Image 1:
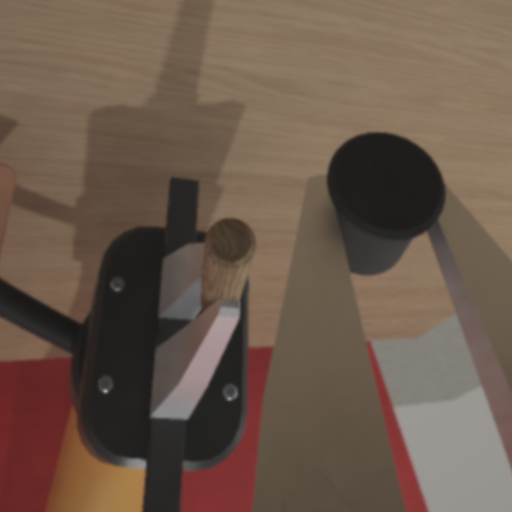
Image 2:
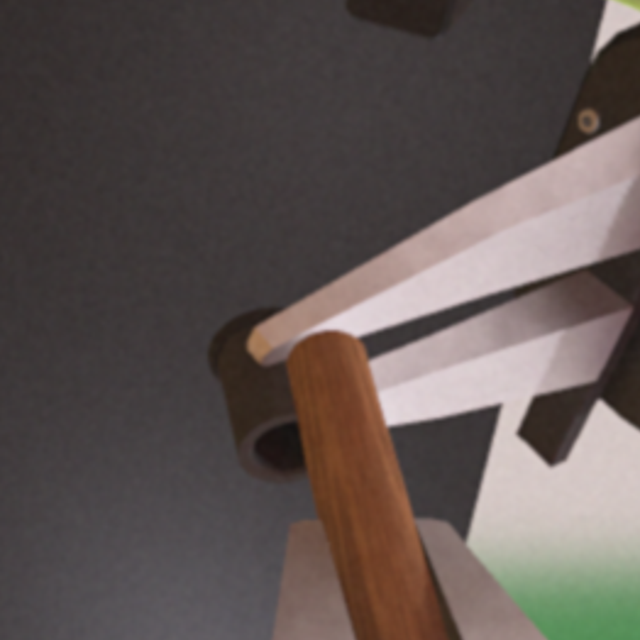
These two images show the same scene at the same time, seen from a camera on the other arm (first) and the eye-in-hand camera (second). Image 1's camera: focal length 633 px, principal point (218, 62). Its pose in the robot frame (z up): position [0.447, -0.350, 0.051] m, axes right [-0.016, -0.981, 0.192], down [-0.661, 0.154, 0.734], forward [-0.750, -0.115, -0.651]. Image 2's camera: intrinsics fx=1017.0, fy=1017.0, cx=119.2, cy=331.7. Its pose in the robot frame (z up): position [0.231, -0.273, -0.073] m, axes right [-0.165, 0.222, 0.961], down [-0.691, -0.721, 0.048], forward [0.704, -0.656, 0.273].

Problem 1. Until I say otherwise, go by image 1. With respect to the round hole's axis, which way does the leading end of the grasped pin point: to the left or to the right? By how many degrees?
Right, 4°

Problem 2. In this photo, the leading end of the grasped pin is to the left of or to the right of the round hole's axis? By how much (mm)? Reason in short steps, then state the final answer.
Leading end at (230, 241), round hole at (361, 233)
Gap along the axis ≈ 4.9 mm
Pushed straight in, it lands at (231, 232)
Its miss has a component of 126.7 px to the left
Scale that way ≈ 5.05 px/mm
Offset = 126.7 / 5.05 = 25.1 mm
So: Left, 25.1 mm

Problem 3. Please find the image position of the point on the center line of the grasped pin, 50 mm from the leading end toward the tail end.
(220, 295)

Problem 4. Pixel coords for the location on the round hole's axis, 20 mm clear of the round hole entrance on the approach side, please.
(345, 266)

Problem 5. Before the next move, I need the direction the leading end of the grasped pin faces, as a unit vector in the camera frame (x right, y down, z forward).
[0.04, -0.53, -0.84]

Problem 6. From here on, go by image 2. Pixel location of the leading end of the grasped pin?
(324, 353)

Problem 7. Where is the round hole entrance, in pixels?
(291, 449)

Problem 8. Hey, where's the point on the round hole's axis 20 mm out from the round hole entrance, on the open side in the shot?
(319, 554)

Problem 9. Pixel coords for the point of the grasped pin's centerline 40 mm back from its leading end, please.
(384, 599)

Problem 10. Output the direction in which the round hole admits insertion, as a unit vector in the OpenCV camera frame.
[-0.08, -0.68, 0.72]

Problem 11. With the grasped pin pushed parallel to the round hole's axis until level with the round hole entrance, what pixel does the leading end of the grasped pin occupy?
(316, 329)

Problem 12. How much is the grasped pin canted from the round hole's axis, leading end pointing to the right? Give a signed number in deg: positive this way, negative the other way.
3

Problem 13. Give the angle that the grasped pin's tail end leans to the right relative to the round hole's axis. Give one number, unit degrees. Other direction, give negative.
-3

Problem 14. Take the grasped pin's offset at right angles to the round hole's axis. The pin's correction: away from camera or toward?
Away from the camera.

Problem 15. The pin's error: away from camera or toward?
Toward the camera.
